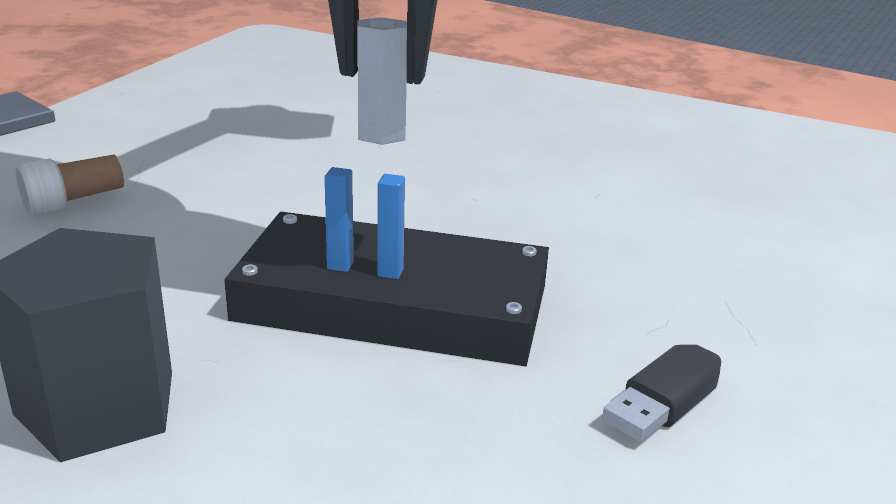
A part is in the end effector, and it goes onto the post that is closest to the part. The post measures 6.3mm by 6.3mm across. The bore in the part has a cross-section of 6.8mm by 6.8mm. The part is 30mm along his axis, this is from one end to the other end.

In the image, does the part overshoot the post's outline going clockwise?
No.

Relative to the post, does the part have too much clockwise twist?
No.

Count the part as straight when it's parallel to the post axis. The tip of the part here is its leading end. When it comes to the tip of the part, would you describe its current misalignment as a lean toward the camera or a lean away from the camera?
Toward

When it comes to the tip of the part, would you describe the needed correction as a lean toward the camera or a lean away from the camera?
Away

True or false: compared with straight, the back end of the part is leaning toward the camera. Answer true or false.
false

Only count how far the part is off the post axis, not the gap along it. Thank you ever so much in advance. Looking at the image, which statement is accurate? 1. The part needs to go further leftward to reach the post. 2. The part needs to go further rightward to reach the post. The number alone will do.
2

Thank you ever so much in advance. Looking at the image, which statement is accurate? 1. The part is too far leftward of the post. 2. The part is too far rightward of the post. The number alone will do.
1

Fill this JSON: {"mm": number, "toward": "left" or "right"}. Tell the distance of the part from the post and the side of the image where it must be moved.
{"mm": 2.8, "toward": "right"}
